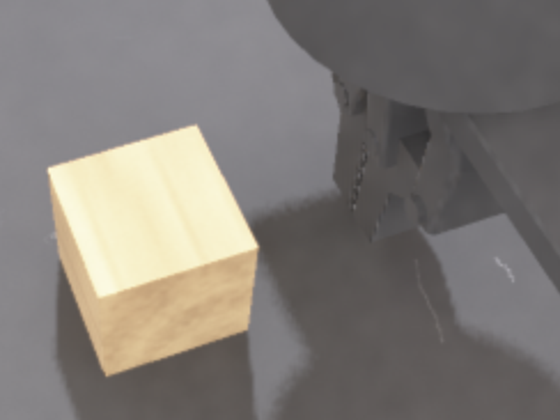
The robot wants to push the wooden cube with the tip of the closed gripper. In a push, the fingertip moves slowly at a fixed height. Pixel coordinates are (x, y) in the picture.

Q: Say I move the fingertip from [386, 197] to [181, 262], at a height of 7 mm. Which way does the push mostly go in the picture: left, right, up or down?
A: left

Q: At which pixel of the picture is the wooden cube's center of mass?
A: [150, 251]

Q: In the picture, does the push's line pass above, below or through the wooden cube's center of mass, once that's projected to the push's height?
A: Through it

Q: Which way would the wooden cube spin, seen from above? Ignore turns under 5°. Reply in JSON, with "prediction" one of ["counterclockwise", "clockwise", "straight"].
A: {"prediction": "straight"}
